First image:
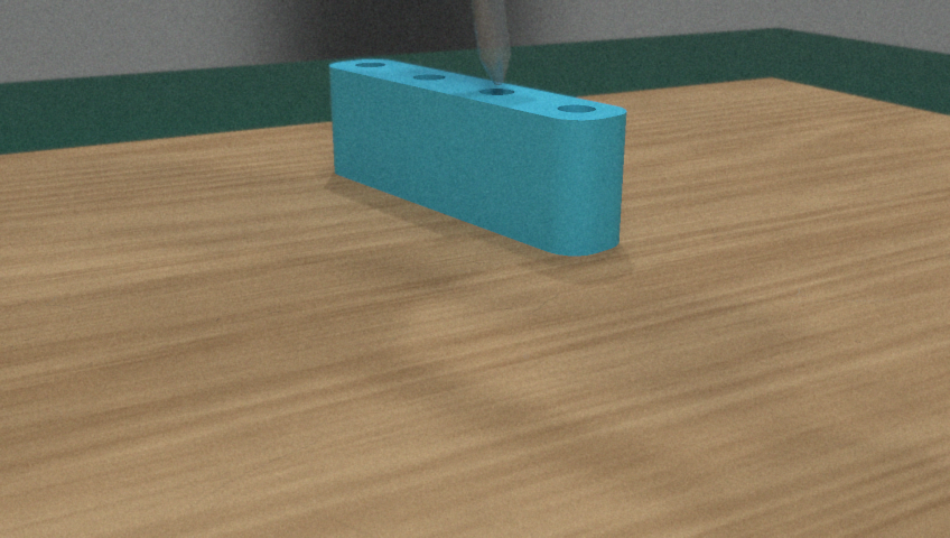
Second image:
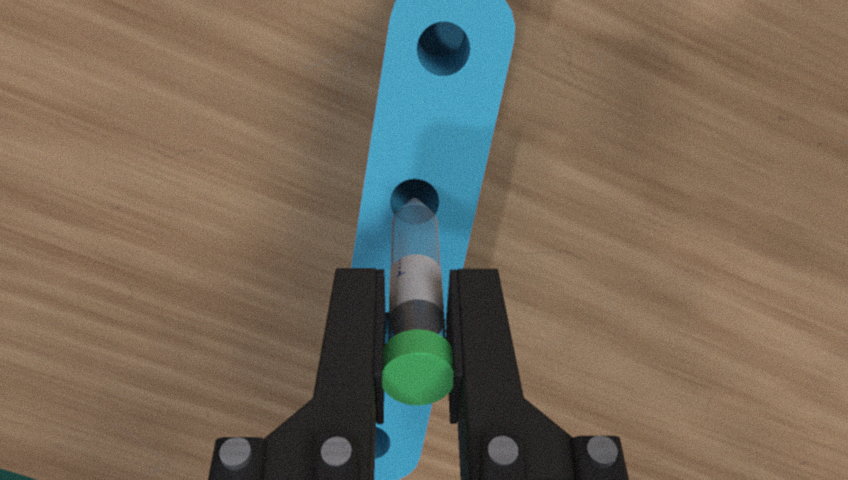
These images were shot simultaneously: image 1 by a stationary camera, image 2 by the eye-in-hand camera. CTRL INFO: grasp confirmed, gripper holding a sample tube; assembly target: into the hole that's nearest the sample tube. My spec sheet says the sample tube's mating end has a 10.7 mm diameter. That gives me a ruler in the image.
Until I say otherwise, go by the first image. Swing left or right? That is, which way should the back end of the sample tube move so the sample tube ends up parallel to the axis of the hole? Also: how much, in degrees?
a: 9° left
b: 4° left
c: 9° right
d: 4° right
c
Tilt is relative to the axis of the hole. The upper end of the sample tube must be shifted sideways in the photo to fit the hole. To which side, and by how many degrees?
Right, 9°
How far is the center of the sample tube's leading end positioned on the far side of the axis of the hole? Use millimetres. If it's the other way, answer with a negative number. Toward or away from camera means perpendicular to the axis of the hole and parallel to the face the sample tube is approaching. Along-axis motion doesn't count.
-0.4
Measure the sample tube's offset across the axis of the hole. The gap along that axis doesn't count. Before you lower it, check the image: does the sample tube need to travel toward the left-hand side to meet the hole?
Yes
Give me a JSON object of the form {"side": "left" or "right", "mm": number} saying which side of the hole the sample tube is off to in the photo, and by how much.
{"side": "right", "mm": 0.6}
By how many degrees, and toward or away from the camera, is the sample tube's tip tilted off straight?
6 degrees, toward the camera.
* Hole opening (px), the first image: [496, 91]
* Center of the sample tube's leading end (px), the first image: [498, 84]
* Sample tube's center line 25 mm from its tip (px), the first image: [488, 8]
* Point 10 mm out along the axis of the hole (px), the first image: [497, 61]
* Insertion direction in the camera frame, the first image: [0.00, 0.94, 0.35]
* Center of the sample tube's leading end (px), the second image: [414, 202]
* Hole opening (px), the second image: [414, 202]
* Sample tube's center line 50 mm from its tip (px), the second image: [417, 344]
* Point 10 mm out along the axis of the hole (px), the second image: [414, 217]
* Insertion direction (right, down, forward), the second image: [-0.01, -0.40, 0.92]
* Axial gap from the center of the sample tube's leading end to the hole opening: 2.5 mm
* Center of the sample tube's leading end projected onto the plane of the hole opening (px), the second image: [414, 199]
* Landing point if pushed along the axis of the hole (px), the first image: [498, 92]
